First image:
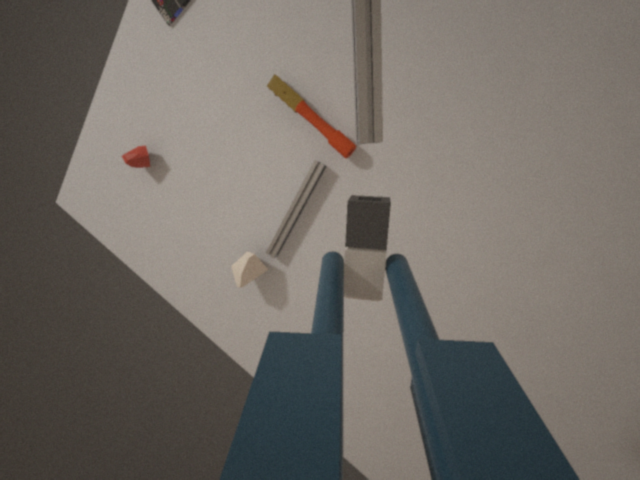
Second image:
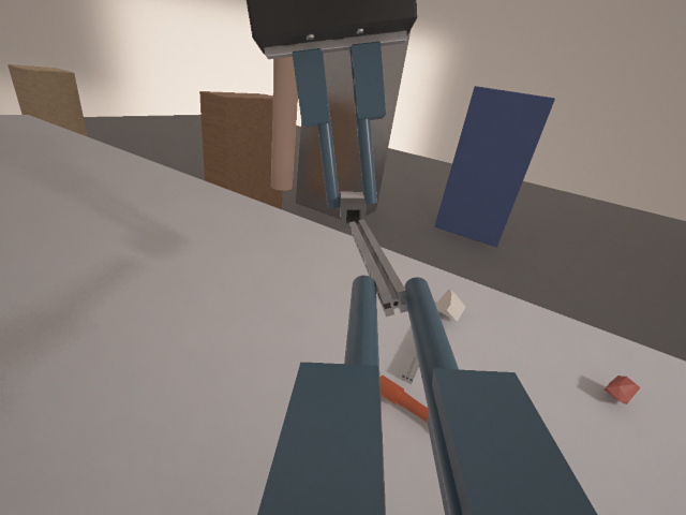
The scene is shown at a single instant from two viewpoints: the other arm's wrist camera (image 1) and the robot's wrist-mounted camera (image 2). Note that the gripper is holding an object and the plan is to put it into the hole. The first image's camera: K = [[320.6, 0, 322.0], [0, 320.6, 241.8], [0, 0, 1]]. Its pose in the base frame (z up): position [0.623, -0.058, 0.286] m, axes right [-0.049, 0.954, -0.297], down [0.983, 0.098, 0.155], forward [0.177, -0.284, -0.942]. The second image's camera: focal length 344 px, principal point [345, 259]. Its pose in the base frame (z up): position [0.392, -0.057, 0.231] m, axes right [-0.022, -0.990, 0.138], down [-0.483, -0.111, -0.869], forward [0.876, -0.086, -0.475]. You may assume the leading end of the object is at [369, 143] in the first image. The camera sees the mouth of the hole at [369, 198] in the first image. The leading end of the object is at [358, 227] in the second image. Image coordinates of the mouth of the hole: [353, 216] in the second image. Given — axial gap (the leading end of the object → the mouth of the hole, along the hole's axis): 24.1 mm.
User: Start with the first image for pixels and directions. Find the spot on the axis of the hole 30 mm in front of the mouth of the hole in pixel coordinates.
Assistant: [374, 129]
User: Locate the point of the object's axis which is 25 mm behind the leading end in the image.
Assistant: [367, 81]
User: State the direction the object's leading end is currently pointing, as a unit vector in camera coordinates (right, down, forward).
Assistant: [0.06, 0.96, 0.26]
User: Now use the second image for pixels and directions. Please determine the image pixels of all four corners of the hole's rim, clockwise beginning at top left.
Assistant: [346, 209], [360, 209], [360, 223], [346, 223]
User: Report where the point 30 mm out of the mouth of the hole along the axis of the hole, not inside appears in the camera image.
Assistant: [355, 228]
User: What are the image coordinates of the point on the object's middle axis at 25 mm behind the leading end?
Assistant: [364, 240]
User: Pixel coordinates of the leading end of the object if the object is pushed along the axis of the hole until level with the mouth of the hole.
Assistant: [356, 218]
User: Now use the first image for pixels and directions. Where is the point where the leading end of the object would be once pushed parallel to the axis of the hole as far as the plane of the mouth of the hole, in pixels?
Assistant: [365, 198]
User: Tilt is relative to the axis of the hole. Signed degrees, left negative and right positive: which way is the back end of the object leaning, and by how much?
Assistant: -6°
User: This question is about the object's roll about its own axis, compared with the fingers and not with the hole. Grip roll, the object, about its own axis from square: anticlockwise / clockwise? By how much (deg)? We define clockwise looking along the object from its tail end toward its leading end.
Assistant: 13° anticlockwise
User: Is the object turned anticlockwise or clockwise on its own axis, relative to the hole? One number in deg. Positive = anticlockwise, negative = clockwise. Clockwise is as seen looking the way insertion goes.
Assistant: 13
